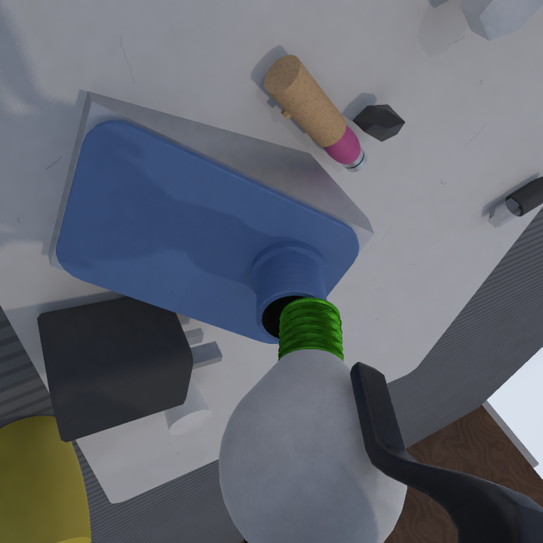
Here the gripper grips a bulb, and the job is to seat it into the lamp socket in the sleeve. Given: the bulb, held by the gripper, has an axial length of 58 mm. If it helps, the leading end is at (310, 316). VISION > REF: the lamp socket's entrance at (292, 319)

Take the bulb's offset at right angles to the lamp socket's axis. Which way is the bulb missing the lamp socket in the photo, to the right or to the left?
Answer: It's missing it to the right.
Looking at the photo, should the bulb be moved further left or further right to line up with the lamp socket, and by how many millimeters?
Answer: Further left, 5 mm
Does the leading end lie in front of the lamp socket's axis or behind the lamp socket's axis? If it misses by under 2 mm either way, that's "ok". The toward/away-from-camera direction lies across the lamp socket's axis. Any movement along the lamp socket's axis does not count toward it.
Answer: ok
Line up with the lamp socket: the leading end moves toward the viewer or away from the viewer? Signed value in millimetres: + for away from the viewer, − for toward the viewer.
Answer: 2
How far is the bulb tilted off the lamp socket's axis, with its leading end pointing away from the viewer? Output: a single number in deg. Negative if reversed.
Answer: -6
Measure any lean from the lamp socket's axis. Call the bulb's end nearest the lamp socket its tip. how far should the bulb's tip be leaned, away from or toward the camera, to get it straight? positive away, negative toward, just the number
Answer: +6°
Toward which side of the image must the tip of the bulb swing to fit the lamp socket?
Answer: Left
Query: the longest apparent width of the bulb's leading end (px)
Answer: 56 px
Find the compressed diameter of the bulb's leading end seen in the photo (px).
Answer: 36 px
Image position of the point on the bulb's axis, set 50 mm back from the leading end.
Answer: (311, 517)
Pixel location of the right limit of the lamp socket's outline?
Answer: (323, 316)
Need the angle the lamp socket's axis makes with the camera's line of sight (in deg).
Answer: 44 deg
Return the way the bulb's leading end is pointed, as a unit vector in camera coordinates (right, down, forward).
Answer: [0.06, -0.69, 0.72]
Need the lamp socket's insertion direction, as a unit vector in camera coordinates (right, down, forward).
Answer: [-0.02, -0.61, 0.79]
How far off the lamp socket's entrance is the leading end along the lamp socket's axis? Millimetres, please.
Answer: 1 mm
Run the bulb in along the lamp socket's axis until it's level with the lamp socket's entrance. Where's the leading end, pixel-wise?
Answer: (309, 313)
